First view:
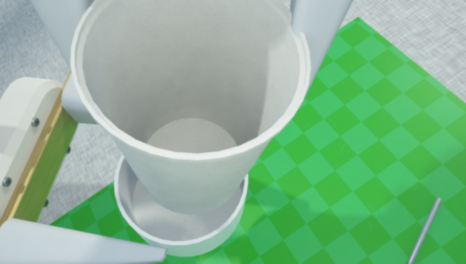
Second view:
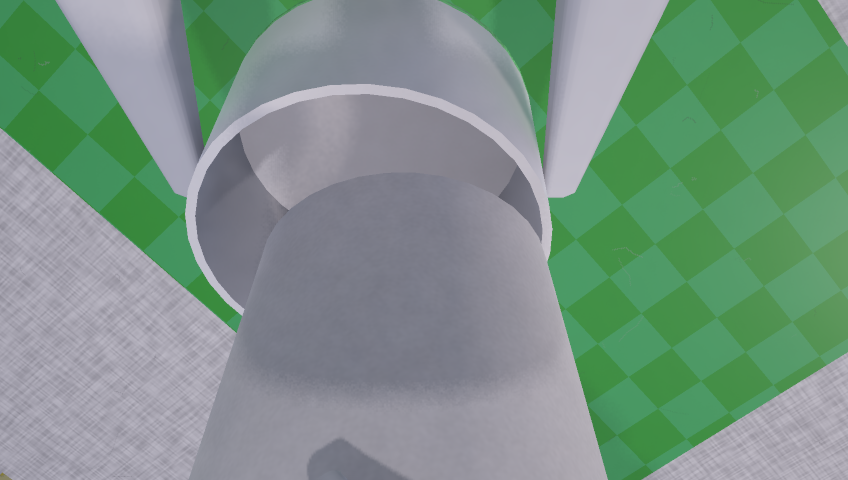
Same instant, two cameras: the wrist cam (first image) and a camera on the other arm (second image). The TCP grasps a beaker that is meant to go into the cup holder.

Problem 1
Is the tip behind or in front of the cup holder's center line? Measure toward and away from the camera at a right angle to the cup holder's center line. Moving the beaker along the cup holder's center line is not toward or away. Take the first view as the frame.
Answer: Behind
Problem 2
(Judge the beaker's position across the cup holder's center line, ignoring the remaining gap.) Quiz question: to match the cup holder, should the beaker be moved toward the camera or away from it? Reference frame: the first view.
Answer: Toward it
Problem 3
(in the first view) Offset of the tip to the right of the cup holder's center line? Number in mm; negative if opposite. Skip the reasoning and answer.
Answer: 6
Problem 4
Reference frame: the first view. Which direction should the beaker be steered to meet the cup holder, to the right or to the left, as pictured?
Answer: It should be steered to the left.
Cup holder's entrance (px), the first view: [181, 176]
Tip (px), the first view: [191, 163]
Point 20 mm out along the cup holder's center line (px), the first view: [177, 161]
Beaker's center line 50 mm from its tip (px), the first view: [193, 112]
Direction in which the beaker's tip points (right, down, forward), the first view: [-0.11, 0.43, 0.90]
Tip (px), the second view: [404, 280]
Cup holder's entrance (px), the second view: [370, 245]
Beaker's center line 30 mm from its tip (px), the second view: [401, 435]
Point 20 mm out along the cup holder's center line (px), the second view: [361, 331]
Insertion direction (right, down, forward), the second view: [0.01, -0.66, 0.75]
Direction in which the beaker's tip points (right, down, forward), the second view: [-0.01, -0.72, 0.70]
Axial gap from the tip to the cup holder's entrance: 5 mm
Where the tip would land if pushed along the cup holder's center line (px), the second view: [405, 261]
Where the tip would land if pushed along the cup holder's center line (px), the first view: [192, 166]
